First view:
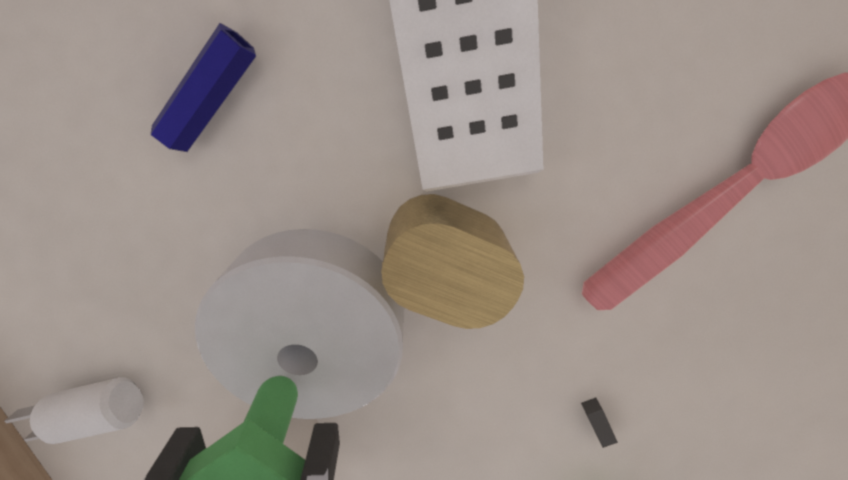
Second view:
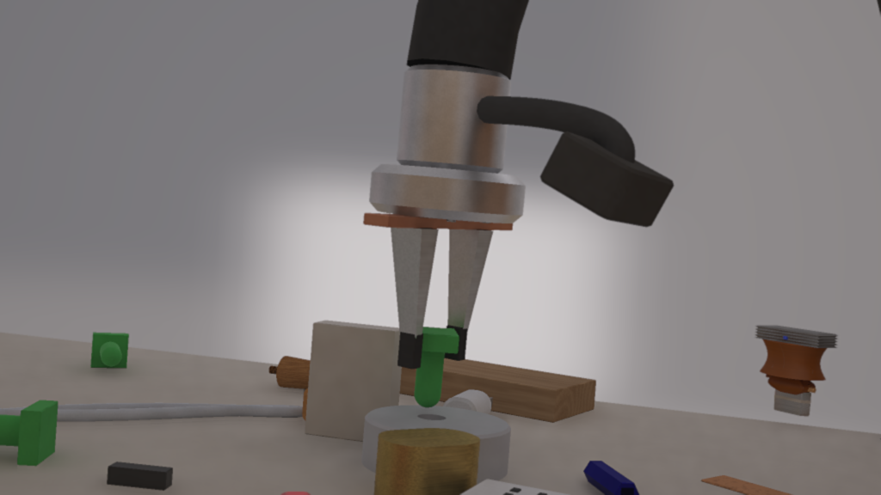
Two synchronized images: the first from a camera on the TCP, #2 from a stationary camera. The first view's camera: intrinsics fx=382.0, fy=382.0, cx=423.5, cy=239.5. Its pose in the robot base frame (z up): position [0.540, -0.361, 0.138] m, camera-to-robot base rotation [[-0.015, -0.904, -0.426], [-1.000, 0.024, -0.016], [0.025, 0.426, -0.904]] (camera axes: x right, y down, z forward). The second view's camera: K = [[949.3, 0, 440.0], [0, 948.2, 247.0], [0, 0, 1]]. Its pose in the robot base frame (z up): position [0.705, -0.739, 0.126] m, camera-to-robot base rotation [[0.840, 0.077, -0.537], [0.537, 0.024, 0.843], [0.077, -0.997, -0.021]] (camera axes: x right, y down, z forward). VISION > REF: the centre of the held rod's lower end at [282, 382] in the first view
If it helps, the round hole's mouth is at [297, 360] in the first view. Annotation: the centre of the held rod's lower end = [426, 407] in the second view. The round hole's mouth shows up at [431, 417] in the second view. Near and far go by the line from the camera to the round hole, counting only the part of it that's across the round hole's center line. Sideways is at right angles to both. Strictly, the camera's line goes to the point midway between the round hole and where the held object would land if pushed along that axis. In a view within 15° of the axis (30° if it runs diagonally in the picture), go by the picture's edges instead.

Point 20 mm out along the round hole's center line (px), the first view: [281, 402]
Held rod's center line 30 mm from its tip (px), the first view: [255, 453]
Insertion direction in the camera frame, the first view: [-0.02, -0.43, 0.90]
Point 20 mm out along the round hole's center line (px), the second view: [434, 379]
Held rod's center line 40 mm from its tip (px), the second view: [432, 334]
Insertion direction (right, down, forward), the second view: [-0.08, 1.00, 0.02]
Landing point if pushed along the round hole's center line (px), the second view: [425, 413]
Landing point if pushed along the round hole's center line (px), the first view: [285, 375]
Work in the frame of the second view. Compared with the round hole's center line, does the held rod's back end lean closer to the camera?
Yes
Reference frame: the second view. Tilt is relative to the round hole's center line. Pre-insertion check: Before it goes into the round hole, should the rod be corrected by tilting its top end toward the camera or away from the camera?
Its top end should be tilted 2° away from the camera.
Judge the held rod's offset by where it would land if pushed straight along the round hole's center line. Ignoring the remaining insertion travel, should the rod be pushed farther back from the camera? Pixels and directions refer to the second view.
No.
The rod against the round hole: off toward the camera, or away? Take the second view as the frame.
away
